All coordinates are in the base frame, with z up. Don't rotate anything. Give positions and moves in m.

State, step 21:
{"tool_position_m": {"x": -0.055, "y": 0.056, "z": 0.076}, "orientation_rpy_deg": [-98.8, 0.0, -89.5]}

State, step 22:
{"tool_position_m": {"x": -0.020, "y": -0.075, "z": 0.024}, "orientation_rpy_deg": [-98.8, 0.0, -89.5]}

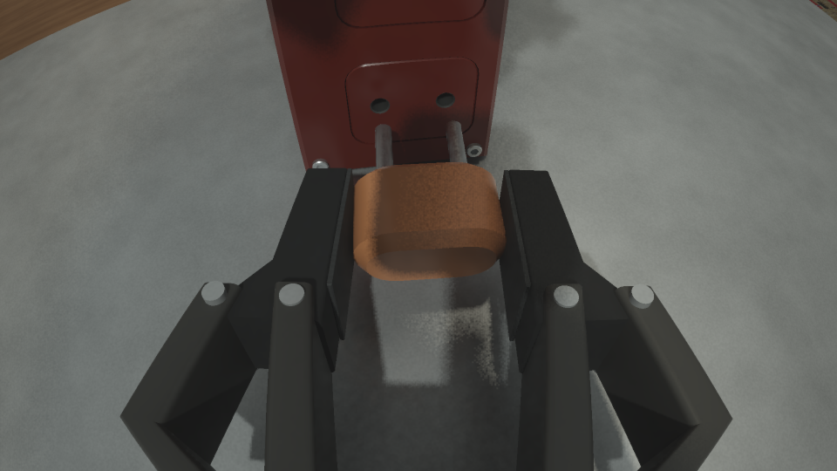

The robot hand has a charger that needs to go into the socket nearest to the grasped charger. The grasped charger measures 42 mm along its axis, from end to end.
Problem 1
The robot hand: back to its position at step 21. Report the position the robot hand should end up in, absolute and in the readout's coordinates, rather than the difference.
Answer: {"x": -0.055, "y": 0.056, "z": 0.076}
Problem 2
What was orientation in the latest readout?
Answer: [-98.8, 0.0, -89.5]
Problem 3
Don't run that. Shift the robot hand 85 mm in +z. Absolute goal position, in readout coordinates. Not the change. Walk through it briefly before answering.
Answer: Now at {"x": -0.020, "y": -0.075, "z": 0.024}
Move by {"x": 0.000, "y": 0.000, "z": 0.085}
x: -0.020 + 0.000 = -0.020
y: -0.075 + 0.000 = -0.075
z: 0.024 + 0.085 = 0.109
Final answer: {"x": -0.020, "y": -0.075, "z": 0.109}
